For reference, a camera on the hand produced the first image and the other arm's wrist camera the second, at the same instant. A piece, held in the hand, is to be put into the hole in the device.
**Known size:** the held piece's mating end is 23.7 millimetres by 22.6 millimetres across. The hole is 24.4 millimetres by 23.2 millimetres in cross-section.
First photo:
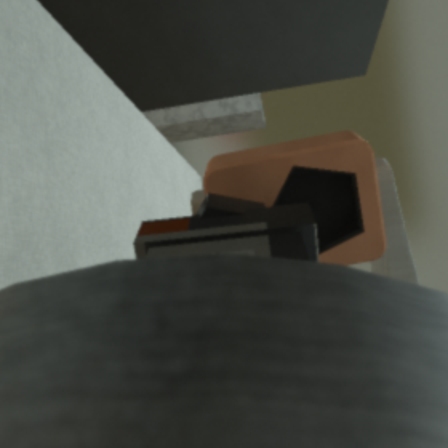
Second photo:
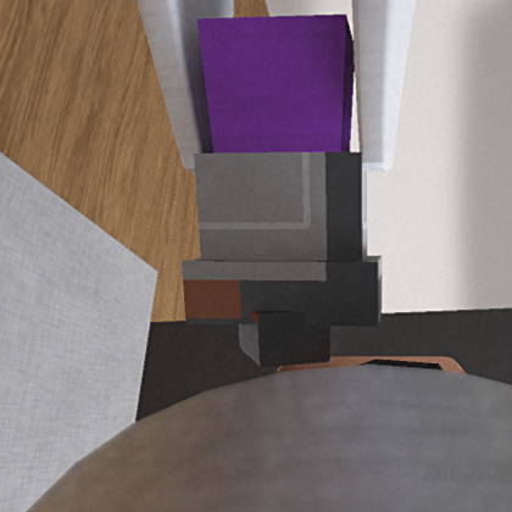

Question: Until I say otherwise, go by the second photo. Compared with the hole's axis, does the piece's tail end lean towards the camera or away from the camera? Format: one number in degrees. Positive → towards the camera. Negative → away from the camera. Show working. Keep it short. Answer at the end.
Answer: If it were straight, the piece would be seen about 77° from end-on
It's seen about 73° from end-on
Its tail end leans 77 - 73 = 4° towards the camera, so its tip points away from the camera
Final answer: 4

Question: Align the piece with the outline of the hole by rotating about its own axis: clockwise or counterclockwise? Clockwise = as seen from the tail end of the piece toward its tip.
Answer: Counterclockwise

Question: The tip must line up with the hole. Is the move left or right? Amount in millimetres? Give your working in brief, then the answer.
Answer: Tip at [292, 351], hole at [395, 372]
Gap along the axis ≈ 5.0 mm
Pushed straight in, it lands at [292, 372]
Its miss has a component of 102.9 px left
Scale that way ≈ 4.31 px/mm
Offset = 102.9 / 4.31 = 23.9 mm
Final answer: Right, 23.9 mm

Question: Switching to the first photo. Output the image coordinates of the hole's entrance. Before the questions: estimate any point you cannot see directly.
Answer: [317, 210]

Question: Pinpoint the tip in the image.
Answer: [228, 231]

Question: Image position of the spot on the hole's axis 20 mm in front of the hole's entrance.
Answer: [328, 235]

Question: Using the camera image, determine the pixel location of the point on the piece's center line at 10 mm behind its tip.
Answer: [228, 248]

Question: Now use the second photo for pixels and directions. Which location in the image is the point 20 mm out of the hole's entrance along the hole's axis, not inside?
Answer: [396, 286]

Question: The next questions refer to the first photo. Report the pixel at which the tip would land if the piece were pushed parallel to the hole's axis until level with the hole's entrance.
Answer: [229, 225]

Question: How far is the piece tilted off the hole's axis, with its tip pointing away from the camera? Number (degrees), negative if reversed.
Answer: -4
